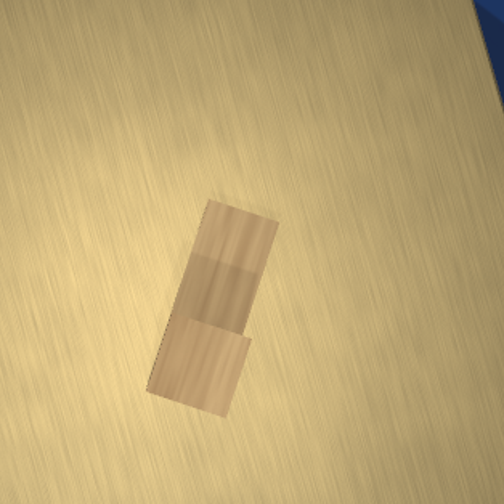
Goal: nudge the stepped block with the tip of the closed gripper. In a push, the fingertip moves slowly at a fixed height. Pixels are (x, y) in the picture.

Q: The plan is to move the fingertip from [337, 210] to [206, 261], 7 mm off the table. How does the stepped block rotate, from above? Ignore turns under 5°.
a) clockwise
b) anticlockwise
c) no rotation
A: b

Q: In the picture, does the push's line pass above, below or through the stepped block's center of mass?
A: Above it

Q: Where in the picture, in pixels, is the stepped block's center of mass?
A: [202, 342]

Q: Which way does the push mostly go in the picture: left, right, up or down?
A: left
